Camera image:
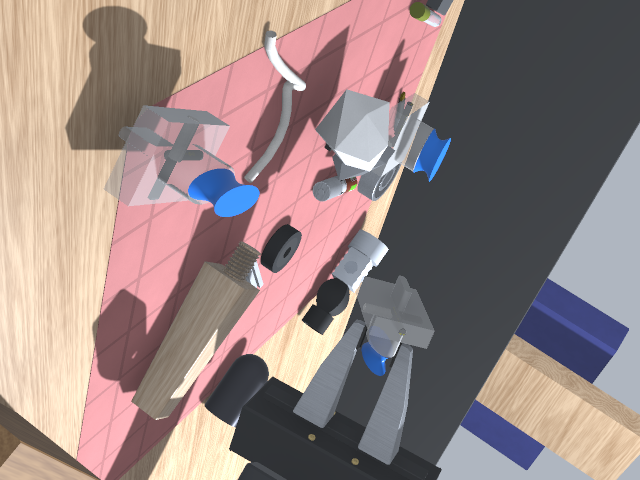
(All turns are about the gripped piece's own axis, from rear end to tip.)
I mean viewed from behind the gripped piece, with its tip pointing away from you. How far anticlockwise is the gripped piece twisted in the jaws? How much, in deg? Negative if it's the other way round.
-31

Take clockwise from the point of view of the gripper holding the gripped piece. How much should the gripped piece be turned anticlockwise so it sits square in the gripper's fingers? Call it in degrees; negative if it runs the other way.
31

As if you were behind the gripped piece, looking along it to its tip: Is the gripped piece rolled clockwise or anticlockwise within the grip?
Clockwise

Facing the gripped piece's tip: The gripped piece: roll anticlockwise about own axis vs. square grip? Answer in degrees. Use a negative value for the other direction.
31
